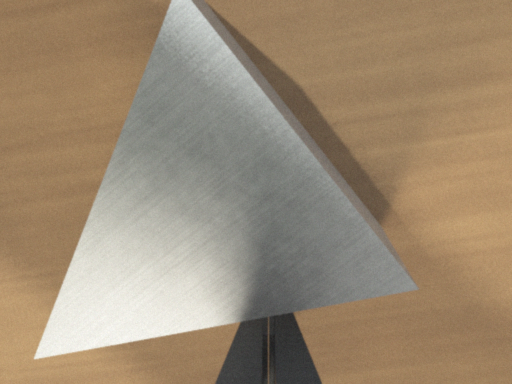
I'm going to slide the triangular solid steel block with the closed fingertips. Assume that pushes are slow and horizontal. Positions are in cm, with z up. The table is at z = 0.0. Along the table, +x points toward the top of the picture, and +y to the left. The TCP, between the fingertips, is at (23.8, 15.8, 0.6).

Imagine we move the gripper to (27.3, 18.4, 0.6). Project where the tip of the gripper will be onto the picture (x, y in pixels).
(171, 200)

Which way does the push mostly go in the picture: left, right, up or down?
up

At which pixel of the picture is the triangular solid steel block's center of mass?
(217, 197)

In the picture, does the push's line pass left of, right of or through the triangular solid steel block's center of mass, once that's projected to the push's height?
Left of it

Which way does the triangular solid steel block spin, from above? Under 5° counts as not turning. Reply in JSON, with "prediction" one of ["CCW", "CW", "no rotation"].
{"prediction": "CW"}

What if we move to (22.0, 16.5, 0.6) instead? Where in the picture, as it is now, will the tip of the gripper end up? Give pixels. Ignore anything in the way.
(245, 375)

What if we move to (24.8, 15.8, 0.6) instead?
(269, 287)

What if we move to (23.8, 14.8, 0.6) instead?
(306, 319)
